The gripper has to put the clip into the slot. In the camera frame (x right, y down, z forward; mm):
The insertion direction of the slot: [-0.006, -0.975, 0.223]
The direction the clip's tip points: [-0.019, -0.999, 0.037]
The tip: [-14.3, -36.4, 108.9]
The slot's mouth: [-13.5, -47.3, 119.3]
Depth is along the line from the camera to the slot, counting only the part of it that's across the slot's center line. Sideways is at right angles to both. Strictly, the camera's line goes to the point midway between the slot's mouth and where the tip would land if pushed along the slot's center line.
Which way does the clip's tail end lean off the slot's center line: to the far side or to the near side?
Far side
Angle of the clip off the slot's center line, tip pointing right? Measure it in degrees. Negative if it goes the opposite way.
-2
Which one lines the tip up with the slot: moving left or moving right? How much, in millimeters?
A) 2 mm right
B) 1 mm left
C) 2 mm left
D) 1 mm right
A
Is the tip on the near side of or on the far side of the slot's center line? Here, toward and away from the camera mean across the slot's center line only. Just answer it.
Near side
